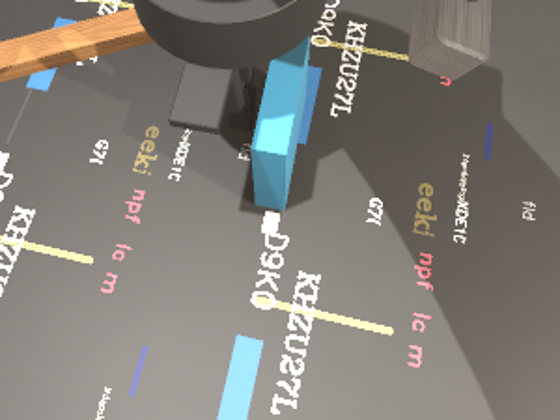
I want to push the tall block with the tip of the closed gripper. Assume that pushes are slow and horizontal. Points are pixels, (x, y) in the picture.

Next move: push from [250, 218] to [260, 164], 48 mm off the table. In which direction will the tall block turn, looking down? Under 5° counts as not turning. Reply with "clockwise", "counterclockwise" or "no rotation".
no rotation
